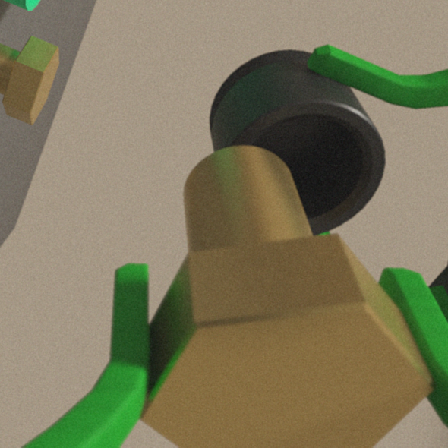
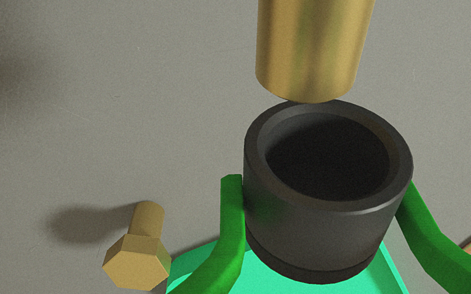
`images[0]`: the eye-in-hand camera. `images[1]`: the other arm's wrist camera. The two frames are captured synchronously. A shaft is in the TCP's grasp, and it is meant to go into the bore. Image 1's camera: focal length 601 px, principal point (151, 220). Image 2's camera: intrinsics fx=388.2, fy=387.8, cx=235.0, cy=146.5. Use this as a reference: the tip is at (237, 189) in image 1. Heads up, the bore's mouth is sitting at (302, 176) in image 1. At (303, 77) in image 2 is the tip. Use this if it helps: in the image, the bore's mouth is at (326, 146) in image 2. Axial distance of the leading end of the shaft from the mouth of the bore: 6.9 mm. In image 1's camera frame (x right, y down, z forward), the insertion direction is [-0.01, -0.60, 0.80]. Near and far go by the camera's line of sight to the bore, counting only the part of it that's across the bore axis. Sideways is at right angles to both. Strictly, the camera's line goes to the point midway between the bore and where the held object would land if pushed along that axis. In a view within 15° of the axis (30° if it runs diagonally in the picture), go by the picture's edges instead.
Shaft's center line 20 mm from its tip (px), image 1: (252, 261)
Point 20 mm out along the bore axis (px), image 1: (326, 240)
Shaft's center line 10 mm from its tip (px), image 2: (310, 32)
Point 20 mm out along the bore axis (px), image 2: (348, 54)
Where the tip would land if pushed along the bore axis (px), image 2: (299, 103)
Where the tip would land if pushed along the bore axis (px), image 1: (232, 169)

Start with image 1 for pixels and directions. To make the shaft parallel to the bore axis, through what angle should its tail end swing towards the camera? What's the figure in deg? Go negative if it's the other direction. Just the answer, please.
0

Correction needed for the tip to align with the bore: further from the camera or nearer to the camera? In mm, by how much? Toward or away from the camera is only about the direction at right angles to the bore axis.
6.2 mm further

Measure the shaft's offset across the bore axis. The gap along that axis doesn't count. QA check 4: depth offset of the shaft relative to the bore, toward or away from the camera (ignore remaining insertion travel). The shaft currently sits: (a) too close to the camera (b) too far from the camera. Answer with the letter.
a

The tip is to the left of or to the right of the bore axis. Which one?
Left

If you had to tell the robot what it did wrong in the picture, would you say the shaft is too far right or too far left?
I'd say it's too far left.

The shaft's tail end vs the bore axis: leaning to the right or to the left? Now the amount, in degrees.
0°

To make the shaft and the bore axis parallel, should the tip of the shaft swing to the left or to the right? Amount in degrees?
0°
